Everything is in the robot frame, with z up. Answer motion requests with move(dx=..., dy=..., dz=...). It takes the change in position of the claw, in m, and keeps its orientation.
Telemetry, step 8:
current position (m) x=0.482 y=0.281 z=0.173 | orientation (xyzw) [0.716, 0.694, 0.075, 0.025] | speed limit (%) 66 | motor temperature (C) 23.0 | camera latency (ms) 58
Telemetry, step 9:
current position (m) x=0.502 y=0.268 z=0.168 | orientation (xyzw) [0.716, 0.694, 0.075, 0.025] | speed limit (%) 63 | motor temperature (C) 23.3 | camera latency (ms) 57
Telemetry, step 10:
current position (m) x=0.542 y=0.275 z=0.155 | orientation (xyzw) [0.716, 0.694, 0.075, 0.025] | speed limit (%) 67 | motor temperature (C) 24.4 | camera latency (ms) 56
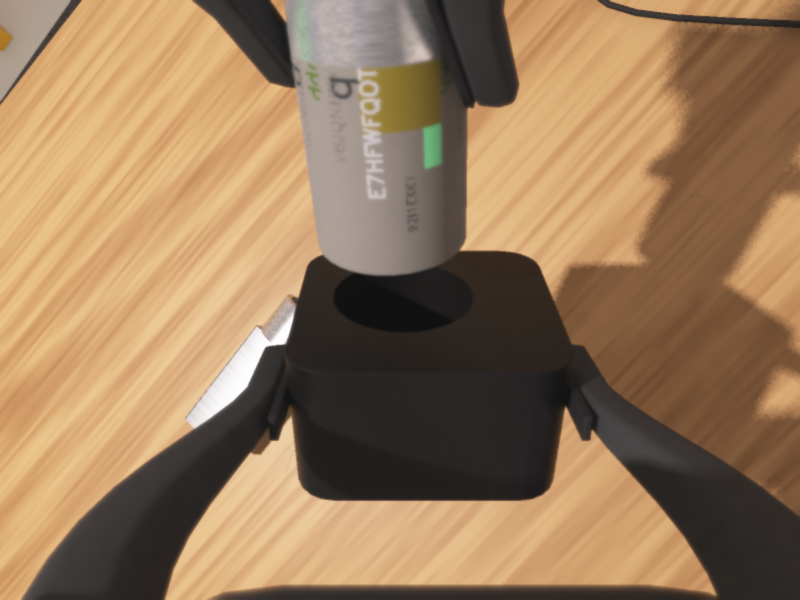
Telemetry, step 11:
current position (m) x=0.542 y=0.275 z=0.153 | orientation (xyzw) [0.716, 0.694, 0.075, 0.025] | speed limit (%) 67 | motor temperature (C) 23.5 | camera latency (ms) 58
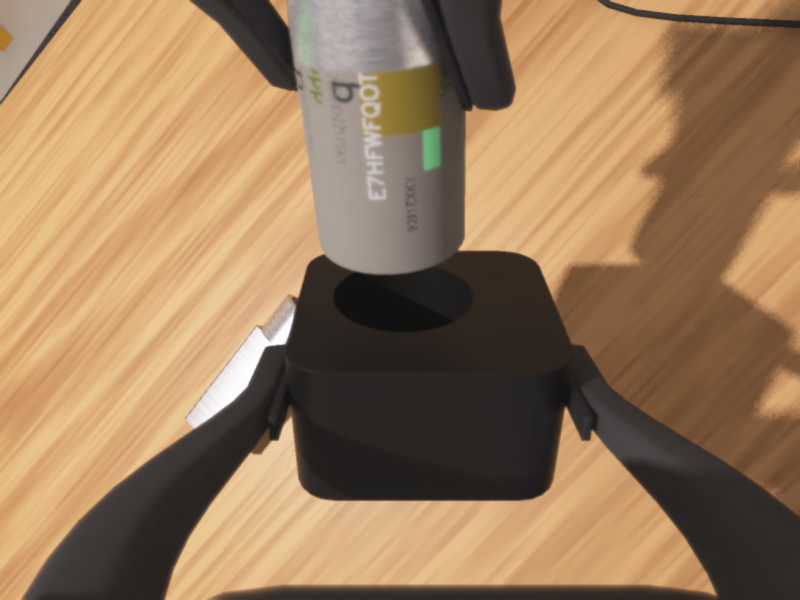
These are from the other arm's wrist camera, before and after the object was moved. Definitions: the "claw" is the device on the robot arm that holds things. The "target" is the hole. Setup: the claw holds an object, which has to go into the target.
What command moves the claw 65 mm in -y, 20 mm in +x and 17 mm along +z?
move(dx=0.020, dy=-0.065, dz=0.017)
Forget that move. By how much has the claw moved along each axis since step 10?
x=0.000 y=0.000 z=-0.002
